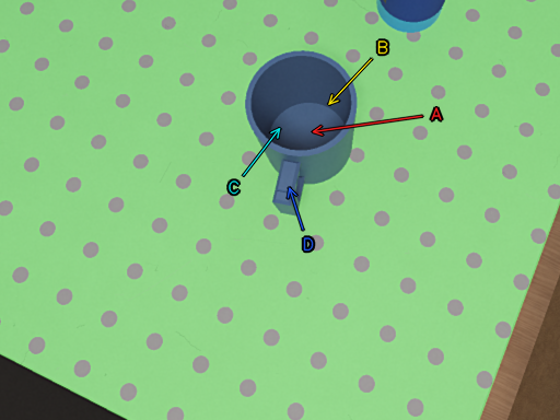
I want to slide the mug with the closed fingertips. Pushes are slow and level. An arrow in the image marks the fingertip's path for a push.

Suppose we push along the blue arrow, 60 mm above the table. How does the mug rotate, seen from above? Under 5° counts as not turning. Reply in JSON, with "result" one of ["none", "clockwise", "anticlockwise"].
{"result": "clockwise"}
